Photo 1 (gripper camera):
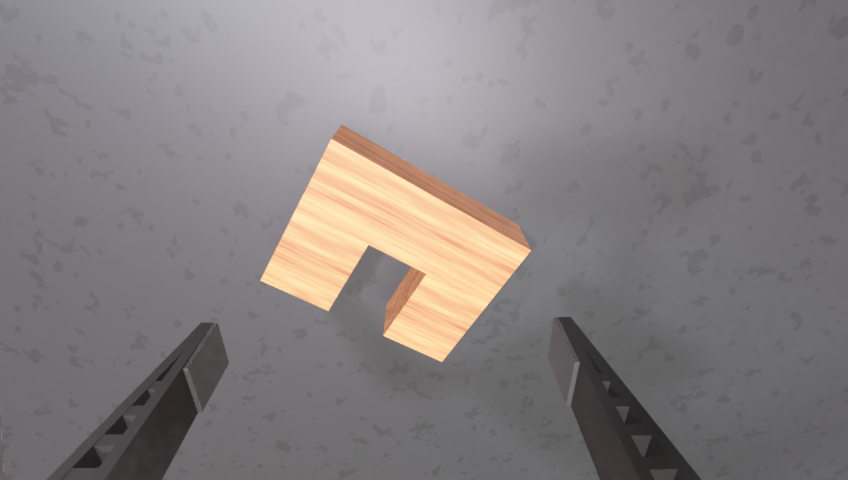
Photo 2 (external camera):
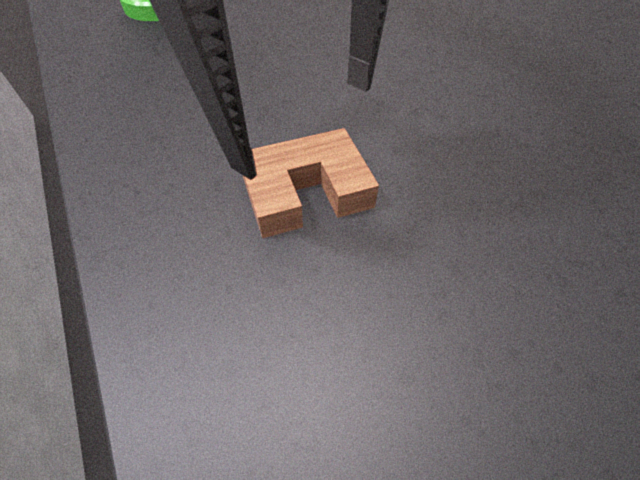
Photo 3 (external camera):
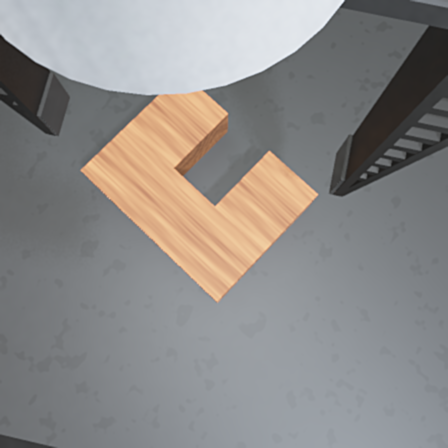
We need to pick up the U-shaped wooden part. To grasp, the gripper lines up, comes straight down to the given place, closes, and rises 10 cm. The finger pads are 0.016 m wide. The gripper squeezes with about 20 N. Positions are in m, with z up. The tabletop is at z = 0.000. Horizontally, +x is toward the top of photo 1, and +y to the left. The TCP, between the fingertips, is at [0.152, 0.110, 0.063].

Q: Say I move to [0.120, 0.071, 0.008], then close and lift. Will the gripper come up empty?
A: No

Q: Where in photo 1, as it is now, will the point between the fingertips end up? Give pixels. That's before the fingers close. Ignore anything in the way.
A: [481, 313]
